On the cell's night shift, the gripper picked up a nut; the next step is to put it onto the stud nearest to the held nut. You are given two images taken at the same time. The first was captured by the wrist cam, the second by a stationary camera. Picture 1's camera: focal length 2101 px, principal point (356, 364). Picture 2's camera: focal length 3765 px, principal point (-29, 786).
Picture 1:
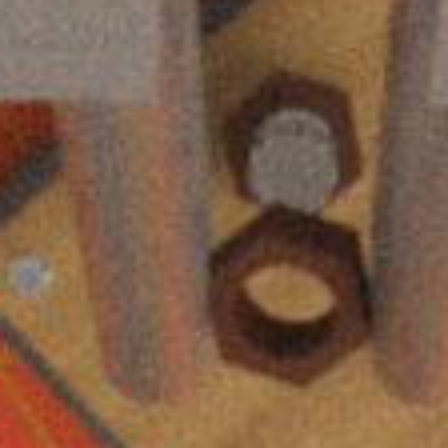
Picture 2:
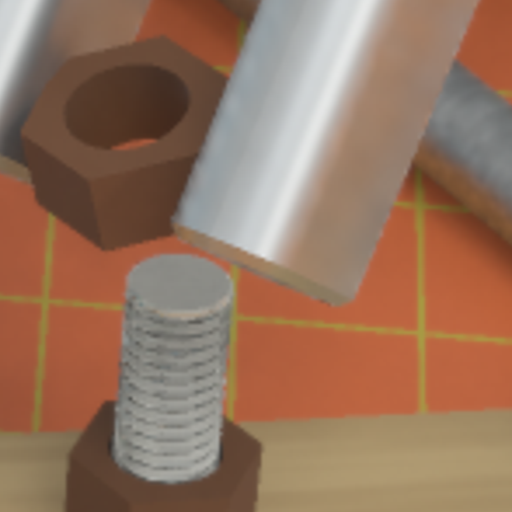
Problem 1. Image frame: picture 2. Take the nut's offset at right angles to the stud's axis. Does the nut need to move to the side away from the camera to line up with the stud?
Yes
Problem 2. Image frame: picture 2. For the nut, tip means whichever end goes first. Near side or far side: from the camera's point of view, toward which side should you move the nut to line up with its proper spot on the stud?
Far side
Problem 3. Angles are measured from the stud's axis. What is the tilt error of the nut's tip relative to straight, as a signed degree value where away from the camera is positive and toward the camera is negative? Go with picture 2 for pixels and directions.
+10.0°
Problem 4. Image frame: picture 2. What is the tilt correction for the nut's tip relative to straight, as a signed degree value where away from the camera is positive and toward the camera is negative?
-10.0°
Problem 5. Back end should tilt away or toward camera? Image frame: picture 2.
away
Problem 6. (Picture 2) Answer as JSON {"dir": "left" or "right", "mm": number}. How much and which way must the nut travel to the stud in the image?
{"dir": "right", "mm": 3.3}
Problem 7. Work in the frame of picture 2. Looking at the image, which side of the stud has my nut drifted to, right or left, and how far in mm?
Left, 3.3 mm
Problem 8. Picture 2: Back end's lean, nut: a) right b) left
b
